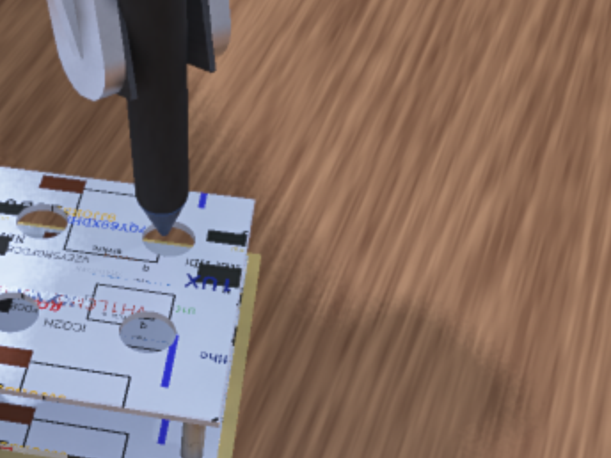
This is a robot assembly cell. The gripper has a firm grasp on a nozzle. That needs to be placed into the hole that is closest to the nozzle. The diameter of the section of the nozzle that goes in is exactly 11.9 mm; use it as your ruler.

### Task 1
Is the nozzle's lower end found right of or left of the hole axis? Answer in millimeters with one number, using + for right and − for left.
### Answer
-1.2

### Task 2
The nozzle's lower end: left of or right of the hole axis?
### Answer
left

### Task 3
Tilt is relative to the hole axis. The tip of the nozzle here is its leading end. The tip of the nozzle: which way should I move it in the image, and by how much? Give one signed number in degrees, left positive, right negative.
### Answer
3°

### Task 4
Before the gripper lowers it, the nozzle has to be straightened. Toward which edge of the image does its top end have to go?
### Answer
Right

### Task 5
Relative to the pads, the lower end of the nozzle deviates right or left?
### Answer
right

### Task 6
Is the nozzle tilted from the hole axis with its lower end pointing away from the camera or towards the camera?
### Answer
away

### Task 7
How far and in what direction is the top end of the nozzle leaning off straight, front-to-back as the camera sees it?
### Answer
21° toward the camera

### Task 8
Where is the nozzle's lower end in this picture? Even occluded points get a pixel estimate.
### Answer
[164, 231]

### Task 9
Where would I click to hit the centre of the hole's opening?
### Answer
[168, 238]

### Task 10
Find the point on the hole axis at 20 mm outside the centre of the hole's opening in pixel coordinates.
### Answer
[172, 173]

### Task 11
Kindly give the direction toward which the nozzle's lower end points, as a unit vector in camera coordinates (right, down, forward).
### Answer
[0.08, 0.45, 0.89]

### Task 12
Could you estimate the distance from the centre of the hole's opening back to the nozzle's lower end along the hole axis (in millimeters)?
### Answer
0.6 mm

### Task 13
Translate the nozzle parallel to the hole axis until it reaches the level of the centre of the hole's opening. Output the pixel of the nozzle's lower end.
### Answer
[164, 233]

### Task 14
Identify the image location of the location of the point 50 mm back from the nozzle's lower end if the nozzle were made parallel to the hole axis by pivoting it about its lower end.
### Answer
[173, 56]
